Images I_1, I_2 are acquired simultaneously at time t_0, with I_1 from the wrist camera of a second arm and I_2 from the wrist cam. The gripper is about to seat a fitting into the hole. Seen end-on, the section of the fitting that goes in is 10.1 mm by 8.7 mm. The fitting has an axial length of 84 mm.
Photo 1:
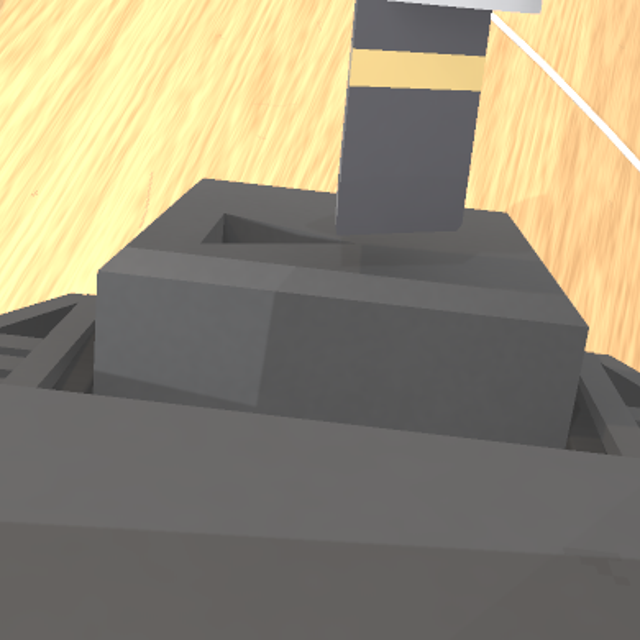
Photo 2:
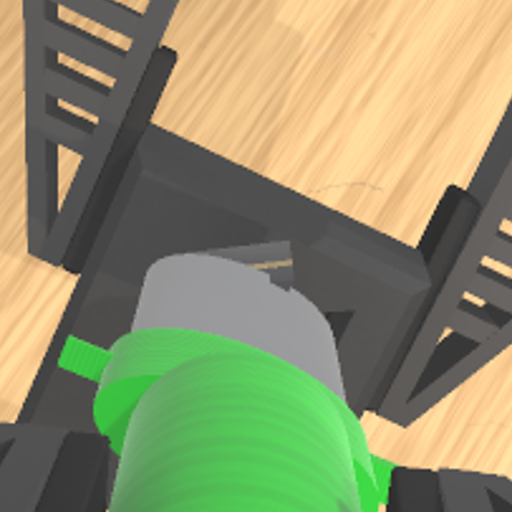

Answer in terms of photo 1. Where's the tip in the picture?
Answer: (377, 223)

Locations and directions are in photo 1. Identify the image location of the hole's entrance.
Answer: (261, 232)

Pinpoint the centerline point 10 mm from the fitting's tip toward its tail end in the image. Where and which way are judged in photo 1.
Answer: (393, 73)

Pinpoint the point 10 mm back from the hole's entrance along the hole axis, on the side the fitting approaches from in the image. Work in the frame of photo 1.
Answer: (273, 94)

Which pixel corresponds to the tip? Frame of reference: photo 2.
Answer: (240, 275)

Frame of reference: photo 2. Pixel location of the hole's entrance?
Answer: (295, 349)

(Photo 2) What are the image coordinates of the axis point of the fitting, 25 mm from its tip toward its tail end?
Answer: (239, 341)

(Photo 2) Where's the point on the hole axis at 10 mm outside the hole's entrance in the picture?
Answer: (295, 380)

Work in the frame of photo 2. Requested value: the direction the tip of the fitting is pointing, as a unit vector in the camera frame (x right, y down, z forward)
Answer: [0.04, -0.35, 0.94]

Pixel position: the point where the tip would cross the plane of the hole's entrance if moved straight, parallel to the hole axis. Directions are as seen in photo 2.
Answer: (241, 269)

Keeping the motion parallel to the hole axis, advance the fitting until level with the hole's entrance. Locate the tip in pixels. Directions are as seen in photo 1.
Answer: (372, 259)

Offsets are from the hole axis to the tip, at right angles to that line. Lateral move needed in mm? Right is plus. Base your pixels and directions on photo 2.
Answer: 5.8 mm

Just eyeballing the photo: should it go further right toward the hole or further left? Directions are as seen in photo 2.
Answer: It should go further right.

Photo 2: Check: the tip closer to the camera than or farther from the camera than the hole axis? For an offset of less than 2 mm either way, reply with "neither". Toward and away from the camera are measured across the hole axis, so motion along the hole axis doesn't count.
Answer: Closer

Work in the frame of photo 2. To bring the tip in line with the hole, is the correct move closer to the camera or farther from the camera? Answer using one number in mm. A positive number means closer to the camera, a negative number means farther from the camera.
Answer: -7.9

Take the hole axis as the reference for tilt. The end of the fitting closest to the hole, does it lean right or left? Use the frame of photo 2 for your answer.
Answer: It leans left.

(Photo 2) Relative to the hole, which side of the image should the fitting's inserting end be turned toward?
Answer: Right

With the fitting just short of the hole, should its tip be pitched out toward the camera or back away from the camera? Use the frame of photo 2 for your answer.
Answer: Out toward the camera

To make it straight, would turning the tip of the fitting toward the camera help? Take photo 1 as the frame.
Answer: Yes

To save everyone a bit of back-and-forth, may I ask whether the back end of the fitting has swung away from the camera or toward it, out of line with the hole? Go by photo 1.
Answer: Toward
